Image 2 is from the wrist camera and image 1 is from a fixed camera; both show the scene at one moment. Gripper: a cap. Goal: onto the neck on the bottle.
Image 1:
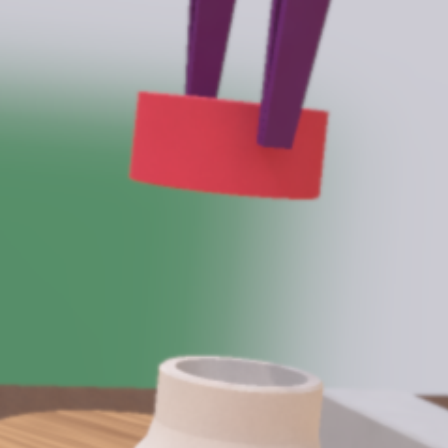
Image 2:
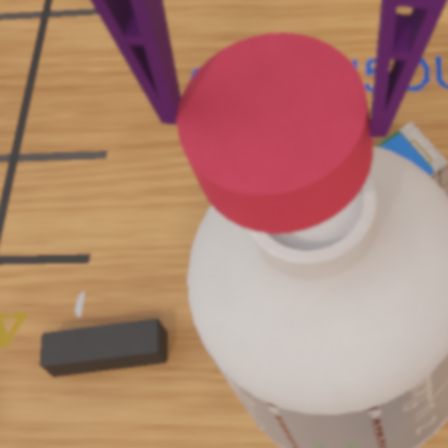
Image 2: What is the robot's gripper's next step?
Move the cap 2.4 mm to the right and 7.0 mm further from the camera. Then push it straight on.
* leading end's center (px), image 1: (224, 187)
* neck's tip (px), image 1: (241, 372)
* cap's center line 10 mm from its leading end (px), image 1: (229, 134)
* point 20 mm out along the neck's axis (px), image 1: (252, 267)
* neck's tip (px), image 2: (309, 200)
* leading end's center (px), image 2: (284, 153)
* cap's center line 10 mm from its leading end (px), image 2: (276, 127)
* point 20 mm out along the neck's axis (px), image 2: (297, 158)
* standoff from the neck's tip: 34.5 mm
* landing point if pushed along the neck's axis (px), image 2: (307, 229)
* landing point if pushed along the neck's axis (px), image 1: (205, 370)

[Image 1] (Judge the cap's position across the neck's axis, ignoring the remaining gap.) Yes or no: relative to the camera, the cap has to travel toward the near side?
No
